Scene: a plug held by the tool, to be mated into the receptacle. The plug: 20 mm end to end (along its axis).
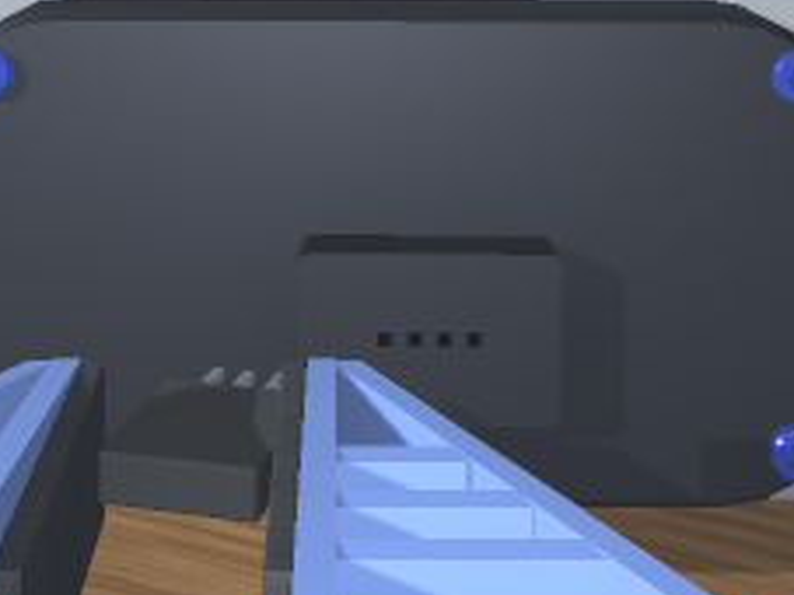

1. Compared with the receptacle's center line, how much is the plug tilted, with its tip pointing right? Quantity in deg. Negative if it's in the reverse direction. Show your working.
Tip at (264, 376)
20 mm back along its center line: (175, 488)
If it were straight, that would be at (250, 493)
The difference has a component of 76.1 px left
At about 15.25 px/mm, that's 76.1 / 15.25 = 5.0 mm
Its rear end leans asin(5.0 / 20) = 14° that way, so its tip points right
Answer: +14

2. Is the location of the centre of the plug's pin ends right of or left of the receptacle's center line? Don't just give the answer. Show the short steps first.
Tip at (264, 376), receptacle at (430, 340)
Gap along the axis ≈ 8.5 mm
Pushed straight in, it lands at (269, 338)
Its miss has a component of 160.7 px left
Scale that way ≈ 11.88 px/mm
Offset = 160.7 / 11.88 = 13.5 mm
Answer: left

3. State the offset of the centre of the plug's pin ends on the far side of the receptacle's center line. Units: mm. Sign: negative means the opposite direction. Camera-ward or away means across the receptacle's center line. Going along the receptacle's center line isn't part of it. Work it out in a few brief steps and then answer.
Tip at (264, 376), receptacle at (430, 340)
Gap along the axis ≈ 8.5 mm
Pushed straight in, it lands at (269, 338)
Its miss has a component of 7.0 px toward the camera
Scale that way ≈ 11.89 px/mm
Offset = 7.0 / 11.89 = 0.6 mm
Answer: -0.6

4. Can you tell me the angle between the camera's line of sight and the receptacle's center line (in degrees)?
20 degrees
